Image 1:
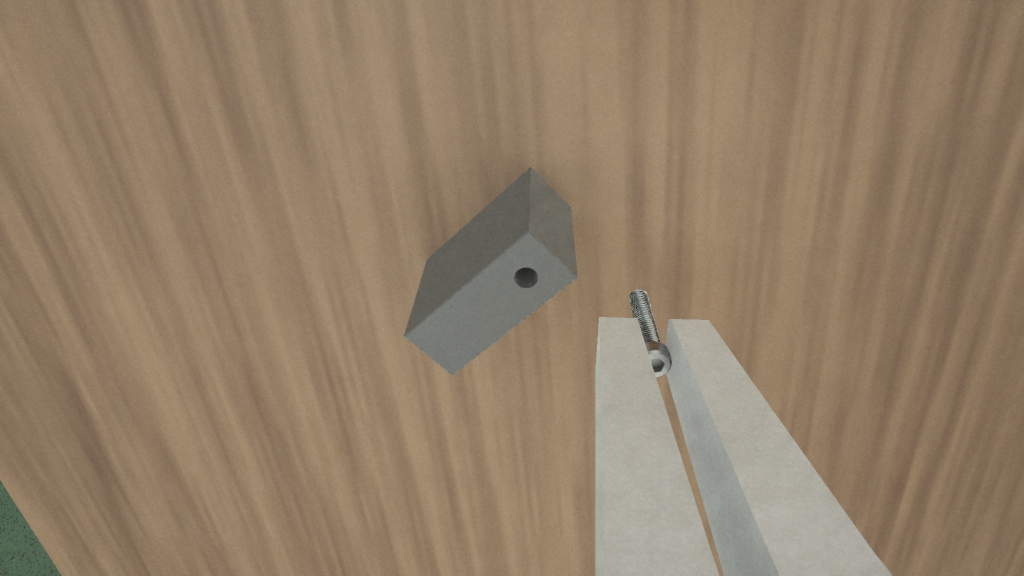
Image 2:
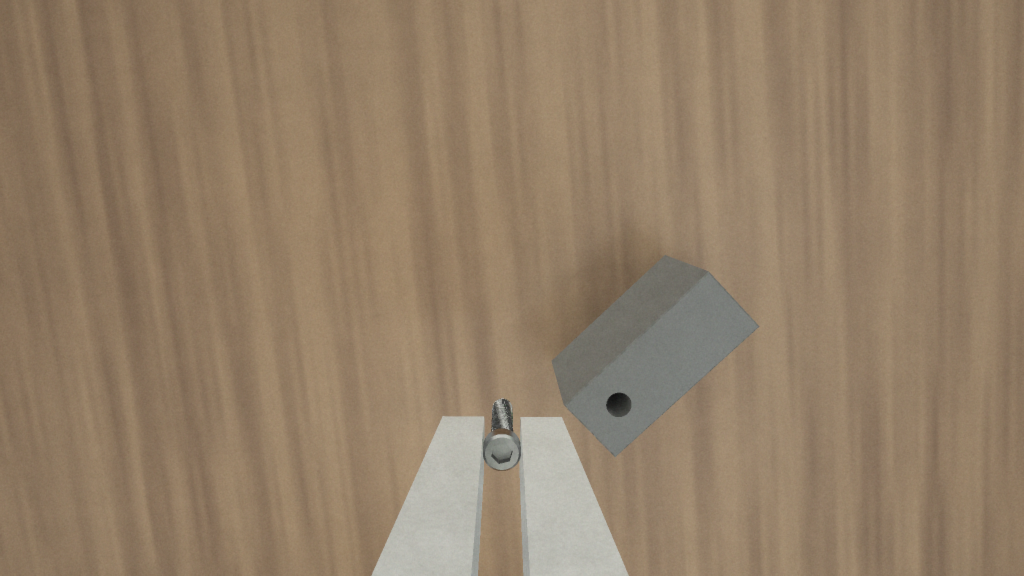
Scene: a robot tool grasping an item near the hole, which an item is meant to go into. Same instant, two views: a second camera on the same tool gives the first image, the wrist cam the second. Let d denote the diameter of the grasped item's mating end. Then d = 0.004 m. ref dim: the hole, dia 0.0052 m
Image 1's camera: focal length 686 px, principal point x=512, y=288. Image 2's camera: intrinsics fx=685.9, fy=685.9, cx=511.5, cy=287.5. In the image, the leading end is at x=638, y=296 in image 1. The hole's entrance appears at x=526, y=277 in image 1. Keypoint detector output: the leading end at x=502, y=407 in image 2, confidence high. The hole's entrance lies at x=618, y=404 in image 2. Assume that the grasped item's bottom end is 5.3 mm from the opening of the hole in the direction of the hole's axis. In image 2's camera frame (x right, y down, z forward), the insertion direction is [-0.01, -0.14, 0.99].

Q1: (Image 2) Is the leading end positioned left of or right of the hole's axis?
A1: Left

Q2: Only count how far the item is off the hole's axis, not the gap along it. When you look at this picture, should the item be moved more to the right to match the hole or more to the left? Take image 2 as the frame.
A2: right

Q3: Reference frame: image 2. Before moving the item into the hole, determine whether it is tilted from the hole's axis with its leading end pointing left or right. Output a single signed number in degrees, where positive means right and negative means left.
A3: 0

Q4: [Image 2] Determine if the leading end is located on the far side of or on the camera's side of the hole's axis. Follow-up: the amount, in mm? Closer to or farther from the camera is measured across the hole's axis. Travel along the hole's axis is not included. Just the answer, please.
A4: Camera's side, 7.3 mm

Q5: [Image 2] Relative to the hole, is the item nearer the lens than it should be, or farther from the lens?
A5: Nearer
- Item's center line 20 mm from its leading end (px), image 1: x=651, y=353
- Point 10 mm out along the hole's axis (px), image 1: x=525, y=302
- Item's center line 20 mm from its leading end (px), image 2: x=502, y=445
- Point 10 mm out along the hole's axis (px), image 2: x=627, y=421
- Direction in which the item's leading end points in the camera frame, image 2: [-0.01, -0.14, 0.99]
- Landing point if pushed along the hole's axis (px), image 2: x=502, y=399
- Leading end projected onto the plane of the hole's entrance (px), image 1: x=635, y=284

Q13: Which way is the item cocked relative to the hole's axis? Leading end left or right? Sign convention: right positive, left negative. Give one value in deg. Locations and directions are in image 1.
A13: 0
